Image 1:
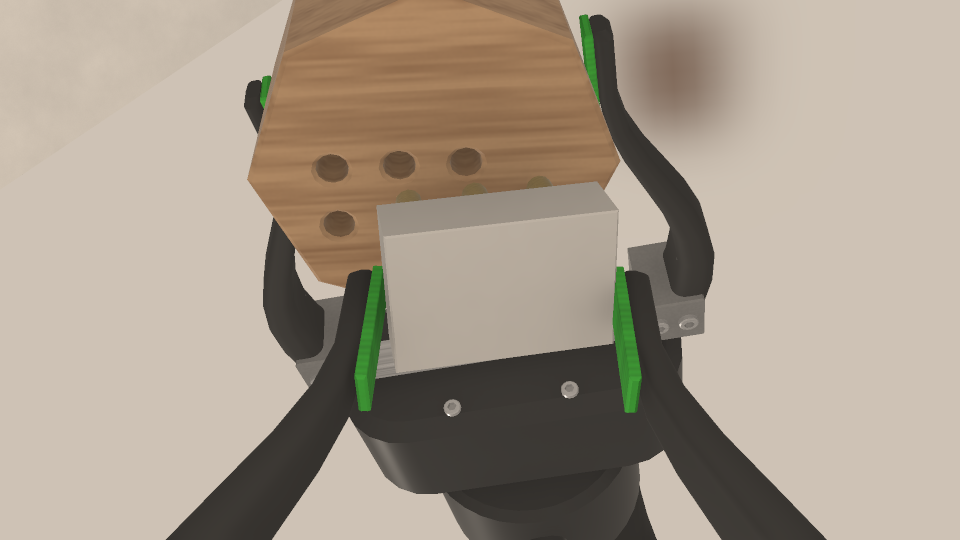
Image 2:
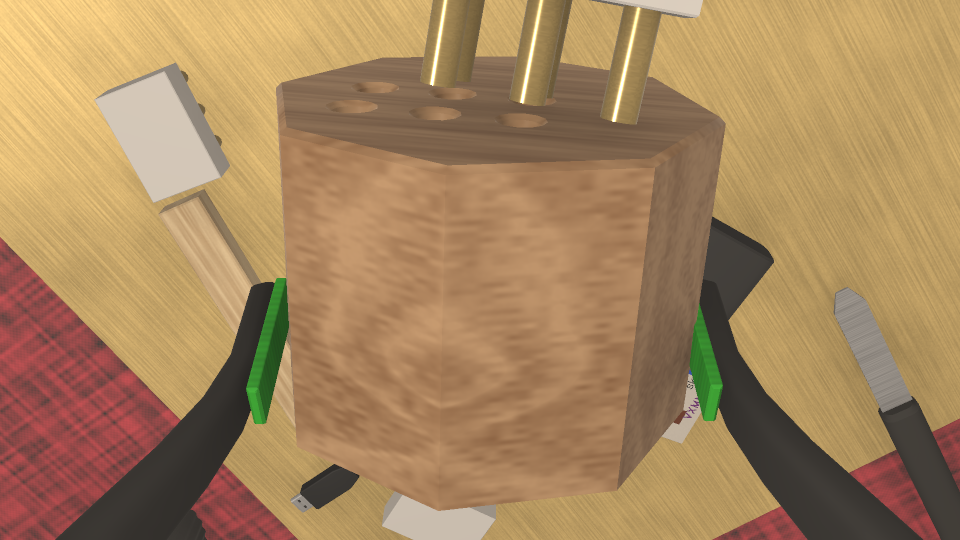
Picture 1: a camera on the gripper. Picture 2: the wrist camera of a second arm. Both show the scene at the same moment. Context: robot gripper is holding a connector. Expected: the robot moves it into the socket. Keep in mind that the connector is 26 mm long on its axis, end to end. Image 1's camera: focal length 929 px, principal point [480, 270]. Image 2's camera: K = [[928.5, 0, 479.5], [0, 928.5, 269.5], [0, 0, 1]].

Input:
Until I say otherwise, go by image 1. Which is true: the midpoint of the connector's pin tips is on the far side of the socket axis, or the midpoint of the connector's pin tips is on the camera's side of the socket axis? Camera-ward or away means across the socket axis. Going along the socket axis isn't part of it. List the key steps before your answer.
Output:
Image 1: leading end at [475, 224], socket at [401, 195]
Image 2: leading end at [531, 98], socket at [444, 102]
Let g be the gap along the axis, d the offset away from image 1's camera, and s the offset to the right in image 1
s ≈ 13.2 mm
In image 1 it looks 5.4 mm out along the axis: 0.54 g + 0.84 d - 0.06 s = 5.4
In image 2 it looks 0.9 mm out along the axis: 0.97 g - 0.24 d - 0.05 s = 0.9
Solving: g = 3.0 mm, d = 5.5 mm
So: far side

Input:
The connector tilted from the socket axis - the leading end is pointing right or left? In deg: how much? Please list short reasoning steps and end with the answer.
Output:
Leading end at [475, 224]
20 mm back along its center line: [497, 275]
If it were straight, that would be at [483, 292]
The difference has a component of 14.3 px right
At about 6.0 px/mm, that's 14.3 / 6.0 = 2.4 mm
Its tail end leans asin(2.4 / 20) = 7° that way, so its leading end points left
So: left, 7°

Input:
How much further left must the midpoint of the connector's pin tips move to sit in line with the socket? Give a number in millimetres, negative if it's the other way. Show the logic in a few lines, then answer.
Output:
Leading end at [475, 224], socket at [401, 195]
Gap along the axis ≈ 2.9 mm
Pushed straight in, it lands at [474, 215]
Its miss has a component of 71.3 px right
Scale that way ≈ 5.42 px/mm
Offset = 71.3 / 5.42 = 13.2 mm
So: 13.2

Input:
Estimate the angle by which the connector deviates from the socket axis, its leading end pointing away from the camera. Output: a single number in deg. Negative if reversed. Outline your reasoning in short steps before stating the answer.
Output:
If it were straight, the connector would be seen about 35° from end-on
It's seen about 27° from end-on
Its tail end leans 35 - 27 = 8° towards the camera, so its leading end points away from the camera
So: 8

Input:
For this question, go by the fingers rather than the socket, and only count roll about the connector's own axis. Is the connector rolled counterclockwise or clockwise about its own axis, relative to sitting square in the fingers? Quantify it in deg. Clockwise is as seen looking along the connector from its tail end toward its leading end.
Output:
counterclockwise, 2°
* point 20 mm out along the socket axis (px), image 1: [402, 261]
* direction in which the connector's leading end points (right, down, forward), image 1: [-0.19, -0.47, 0.86]
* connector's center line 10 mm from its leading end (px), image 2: [546, 23]
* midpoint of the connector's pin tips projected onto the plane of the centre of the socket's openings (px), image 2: [530, 119]

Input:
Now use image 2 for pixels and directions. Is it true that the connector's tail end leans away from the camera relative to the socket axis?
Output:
yes

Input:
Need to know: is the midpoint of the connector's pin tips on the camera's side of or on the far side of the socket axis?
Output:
camera's side

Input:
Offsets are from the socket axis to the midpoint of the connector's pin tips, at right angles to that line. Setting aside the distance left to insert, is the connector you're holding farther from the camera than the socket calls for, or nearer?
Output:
Nearer
